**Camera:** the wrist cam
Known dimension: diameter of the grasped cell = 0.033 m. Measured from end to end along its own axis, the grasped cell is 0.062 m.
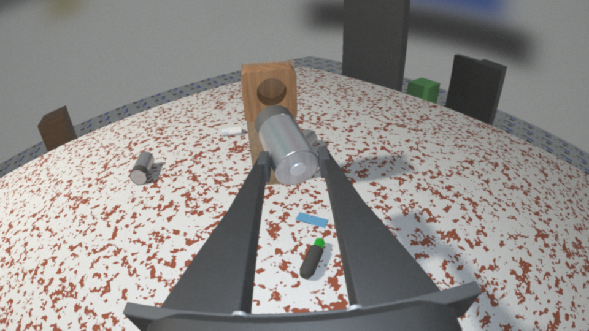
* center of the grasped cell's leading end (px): (273, 121)
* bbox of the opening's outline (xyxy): [256, 78, 286, 106]
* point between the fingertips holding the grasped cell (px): (294, 158)
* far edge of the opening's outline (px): (273, 106)
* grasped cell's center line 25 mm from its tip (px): (282, 138)
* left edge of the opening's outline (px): (257, 94)
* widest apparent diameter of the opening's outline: 30 px
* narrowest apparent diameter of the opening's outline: 28 px
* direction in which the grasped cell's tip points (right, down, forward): [-0.34, -0.66, 0.67]
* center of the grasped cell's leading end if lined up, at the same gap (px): (274, 118)
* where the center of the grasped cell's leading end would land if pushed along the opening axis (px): (270, 94)
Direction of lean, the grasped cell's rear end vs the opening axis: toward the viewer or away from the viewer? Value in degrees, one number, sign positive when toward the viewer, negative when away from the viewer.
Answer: -11
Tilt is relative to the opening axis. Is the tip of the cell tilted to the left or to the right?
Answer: The tip is tilted to the left.
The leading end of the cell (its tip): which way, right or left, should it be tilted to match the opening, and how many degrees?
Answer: Right, 13°
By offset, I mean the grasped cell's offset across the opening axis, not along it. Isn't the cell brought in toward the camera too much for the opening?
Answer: No
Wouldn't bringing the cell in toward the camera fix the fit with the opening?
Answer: Yes
